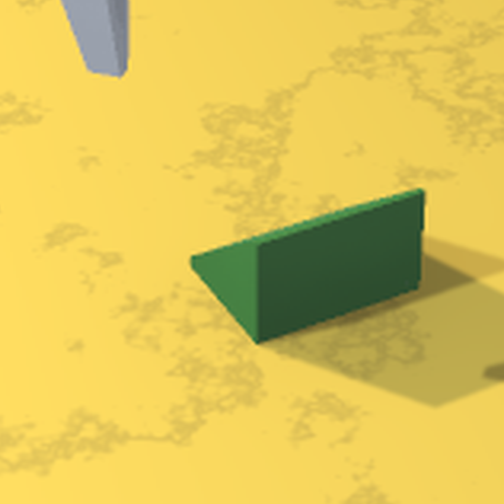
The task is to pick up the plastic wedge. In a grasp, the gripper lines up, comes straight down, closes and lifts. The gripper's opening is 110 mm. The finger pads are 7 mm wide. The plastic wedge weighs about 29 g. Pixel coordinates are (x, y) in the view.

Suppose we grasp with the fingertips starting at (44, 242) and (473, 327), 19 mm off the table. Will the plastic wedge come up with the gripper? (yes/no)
no
